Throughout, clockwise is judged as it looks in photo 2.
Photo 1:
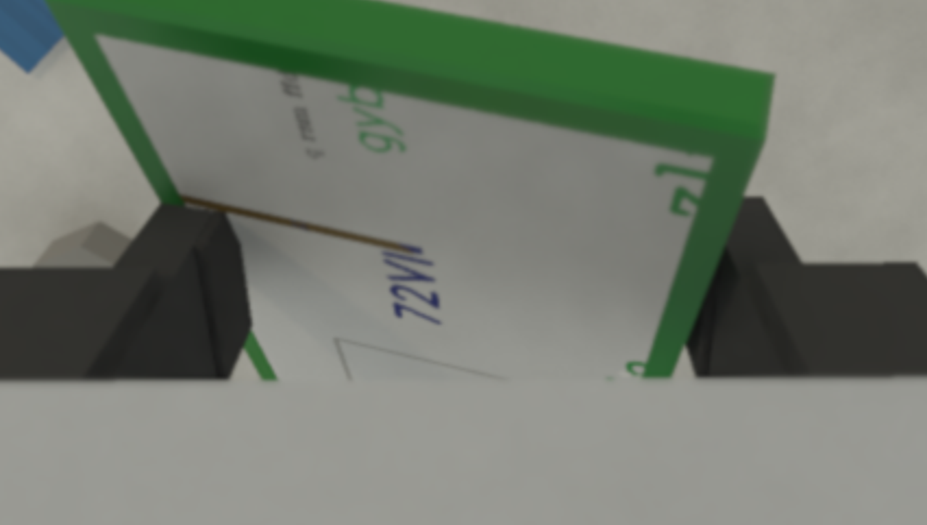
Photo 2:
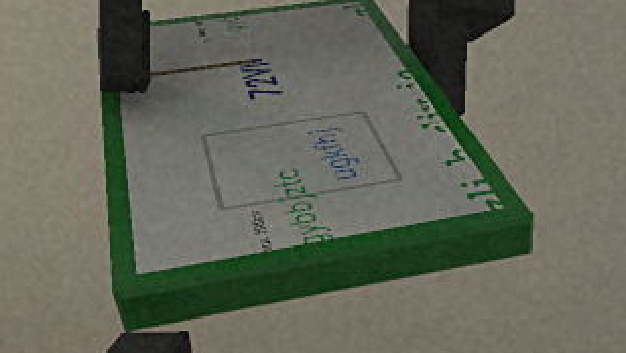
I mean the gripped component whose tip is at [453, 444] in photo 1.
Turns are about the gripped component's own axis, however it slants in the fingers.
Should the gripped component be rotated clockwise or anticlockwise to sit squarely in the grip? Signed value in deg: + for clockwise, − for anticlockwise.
15
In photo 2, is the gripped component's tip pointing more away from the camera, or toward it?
toward
